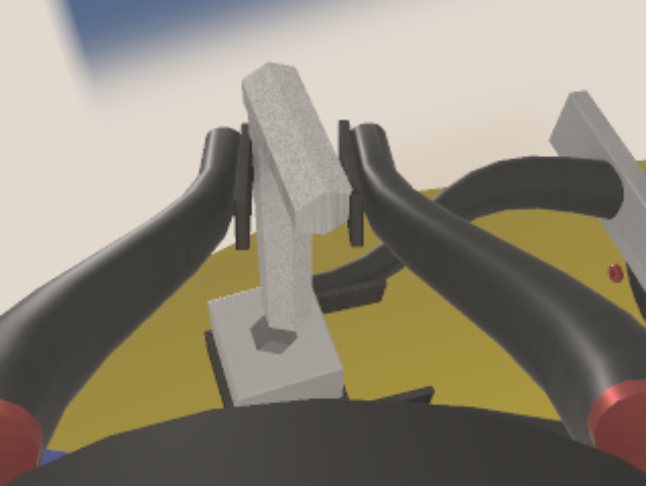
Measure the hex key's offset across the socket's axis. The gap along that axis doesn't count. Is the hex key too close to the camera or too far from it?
Too close
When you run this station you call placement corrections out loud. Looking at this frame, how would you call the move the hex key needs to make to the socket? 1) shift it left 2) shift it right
1
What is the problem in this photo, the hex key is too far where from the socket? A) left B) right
B
